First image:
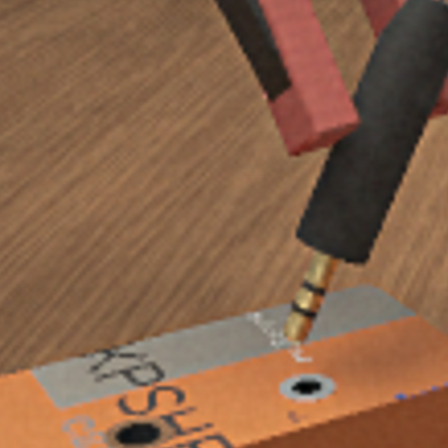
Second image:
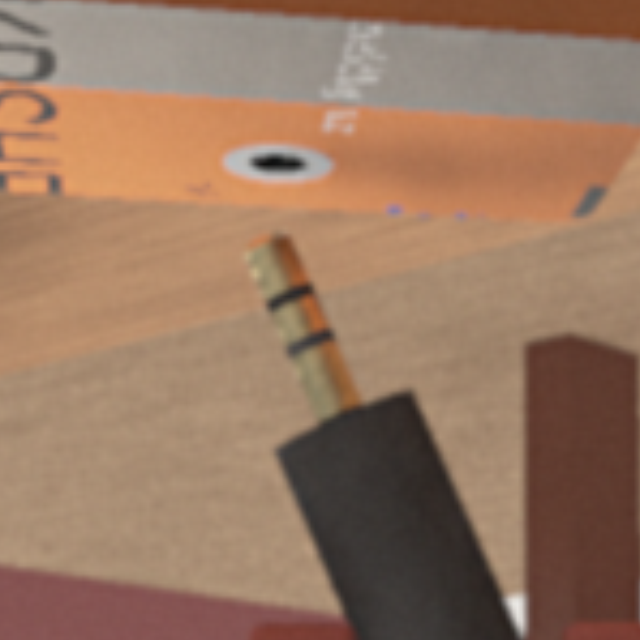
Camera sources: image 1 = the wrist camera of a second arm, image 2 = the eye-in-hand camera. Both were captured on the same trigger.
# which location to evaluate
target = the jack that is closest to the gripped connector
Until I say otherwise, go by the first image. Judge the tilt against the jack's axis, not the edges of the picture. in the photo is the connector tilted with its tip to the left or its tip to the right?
left
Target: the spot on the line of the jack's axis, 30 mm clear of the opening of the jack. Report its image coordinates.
(296, 182)
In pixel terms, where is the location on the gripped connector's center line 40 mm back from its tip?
(407, 70)
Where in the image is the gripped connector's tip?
(292, 340)
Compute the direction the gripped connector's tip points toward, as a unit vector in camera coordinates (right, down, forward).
[-0.40, 0.88, 0.26]
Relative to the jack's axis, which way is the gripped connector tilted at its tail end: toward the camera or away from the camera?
away
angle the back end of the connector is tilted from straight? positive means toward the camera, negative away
-8°
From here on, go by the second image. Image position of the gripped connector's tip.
(264, 239)
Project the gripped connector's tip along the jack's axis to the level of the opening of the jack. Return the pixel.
(269, 152)
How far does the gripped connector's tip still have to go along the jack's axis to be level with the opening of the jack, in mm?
6.6 mm
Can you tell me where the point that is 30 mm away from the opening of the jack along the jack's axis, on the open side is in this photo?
(259, 578)
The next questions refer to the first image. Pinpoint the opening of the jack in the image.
(307, 387)
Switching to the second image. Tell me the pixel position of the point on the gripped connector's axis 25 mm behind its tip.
(407, 567)
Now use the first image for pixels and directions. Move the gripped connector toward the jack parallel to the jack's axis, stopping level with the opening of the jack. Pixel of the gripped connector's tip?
(295, 382)
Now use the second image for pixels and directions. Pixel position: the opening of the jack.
(278, 163)
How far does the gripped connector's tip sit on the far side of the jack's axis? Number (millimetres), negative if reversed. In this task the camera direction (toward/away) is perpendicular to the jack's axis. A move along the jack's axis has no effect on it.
-2.3
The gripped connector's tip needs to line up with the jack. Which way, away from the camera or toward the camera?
away
